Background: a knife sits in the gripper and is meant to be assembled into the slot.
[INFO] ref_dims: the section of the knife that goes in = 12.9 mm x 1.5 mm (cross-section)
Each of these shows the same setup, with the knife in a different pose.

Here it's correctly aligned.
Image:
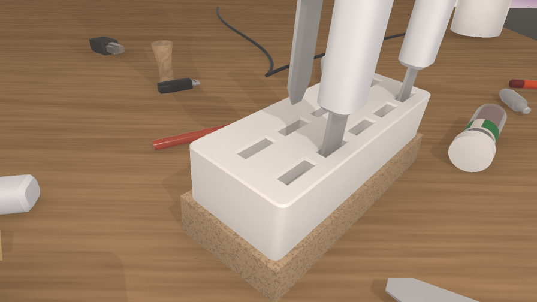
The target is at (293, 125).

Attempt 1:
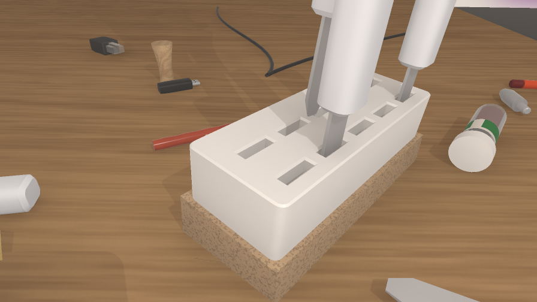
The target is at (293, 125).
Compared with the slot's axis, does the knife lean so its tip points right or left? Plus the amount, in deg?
Left, 3°
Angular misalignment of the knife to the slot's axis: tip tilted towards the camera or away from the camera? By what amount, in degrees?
Towards, 5°
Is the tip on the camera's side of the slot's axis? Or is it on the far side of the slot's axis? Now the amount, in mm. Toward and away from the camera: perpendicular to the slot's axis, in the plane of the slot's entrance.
Far side, 10.9 mm
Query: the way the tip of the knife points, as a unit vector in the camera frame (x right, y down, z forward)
[-0.14, 0.85, 0.51]

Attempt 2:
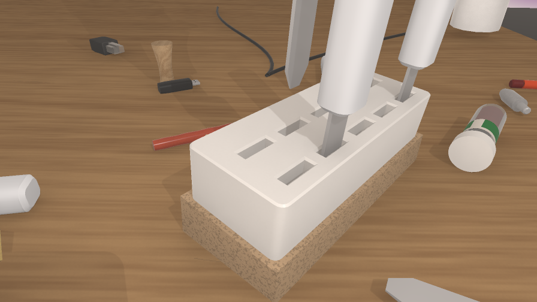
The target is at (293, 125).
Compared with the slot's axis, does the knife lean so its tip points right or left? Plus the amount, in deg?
0°
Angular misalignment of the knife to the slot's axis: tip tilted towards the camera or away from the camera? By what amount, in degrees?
0°
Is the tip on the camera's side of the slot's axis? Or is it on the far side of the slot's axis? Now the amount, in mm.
Far side, 3.1 mm
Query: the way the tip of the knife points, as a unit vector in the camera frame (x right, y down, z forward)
[-0.08, 0.81, 0.58]

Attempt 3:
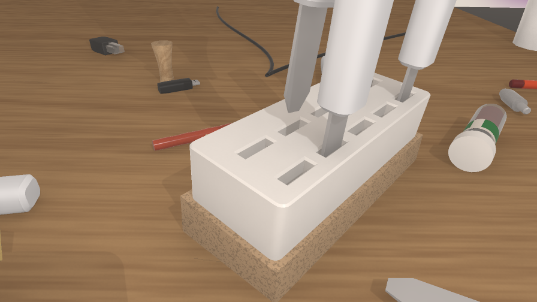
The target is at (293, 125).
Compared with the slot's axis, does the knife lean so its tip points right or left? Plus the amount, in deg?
Left, 3°
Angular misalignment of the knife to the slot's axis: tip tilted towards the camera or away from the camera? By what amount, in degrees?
Towards, 4°
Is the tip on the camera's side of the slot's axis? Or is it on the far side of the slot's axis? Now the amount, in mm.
Far side, 1.9 mm
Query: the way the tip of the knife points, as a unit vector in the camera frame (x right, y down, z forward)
[-0.14, 0.84, 0.52]

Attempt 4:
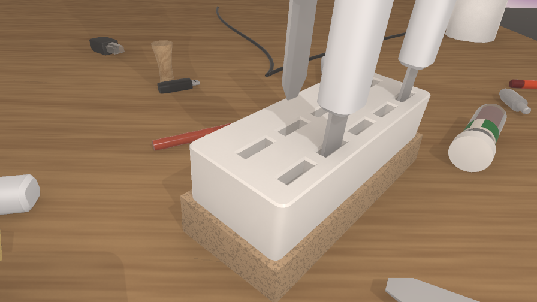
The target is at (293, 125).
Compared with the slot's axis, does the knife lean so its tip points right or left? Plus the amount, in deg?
Right, 1°
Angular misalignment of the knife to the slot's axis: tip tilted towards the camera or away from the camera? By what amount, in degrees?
Away, 1°
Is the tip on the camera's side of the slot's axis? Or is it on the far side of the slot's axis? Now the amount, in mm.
Far side, 4.1 mm
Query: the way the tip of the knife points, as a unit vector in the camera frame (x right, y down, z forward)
[-0.07, 0.80, 0.59]

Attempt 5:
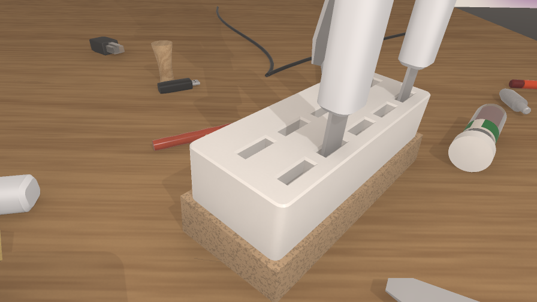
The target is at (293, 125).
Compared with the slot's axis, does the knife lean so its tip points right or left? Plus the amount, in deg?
Left, 9°
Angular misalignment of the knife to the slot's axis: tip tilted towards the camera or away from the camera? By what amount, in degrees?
Towards, 18°
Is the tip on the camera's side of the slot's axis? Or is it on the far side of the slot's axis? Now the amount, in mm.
Camera's side, 3.4 mm
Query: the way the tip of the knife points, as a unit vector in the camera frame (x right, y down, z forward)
[-0.28, 0.91, 0.31]

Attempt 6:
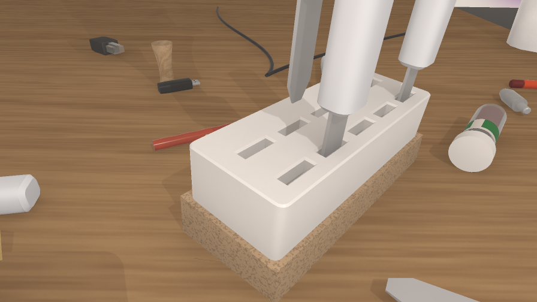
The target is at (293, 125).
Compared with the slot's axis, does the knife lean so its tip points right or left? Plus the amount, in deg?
0°
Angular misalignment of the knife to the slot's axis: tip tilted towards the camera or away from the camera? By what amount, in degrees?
0°
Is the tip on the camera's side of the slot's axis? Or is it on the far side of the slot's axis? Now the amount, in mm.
Camera's side, 0.2 mm
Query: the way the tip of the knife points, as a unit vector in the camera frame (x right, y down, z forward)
[-0.08, 0.81, 0.57]

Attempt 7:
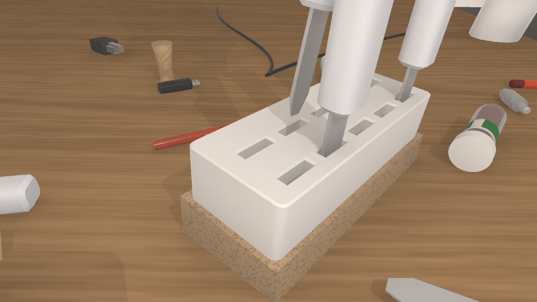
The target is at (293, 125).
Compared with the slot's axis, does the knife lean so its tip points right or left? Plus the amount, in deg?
Left, 5°
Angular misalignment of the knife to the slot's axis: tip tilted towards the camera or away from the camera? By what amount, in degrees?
Towards, 8°
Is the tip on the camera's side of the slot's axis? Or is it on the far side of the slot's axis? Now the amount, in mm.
Far side, 2.0 mm
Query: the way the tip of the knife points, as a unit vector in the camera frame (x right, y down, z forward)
[-0.19, 0.87, 0.46]
